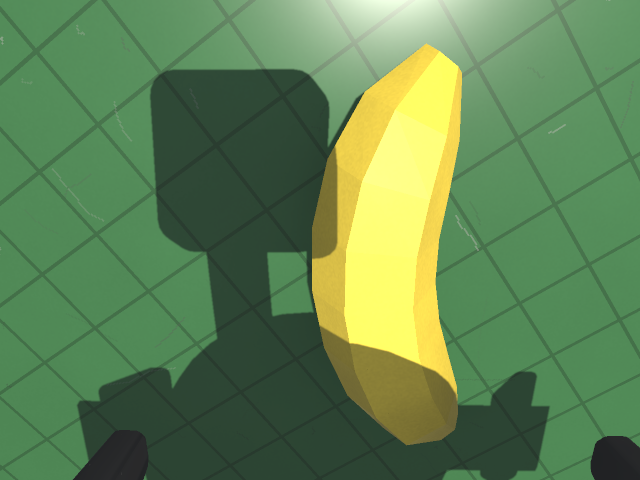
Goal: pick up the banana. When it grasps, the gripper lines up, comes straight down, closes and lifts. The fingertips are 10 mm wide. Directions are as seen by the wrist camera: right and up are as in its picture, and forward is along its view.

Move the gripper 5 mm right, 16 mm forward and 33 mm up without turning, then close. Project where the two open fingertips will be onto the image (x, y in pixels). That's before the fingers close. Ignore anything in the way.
(190, 290) and (578, 293)

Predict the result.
It's held firmly, and lifts cleanly.

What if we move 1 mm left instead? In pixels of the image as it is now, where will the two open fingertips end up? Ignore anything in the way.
(143, 448) and (588, 453)
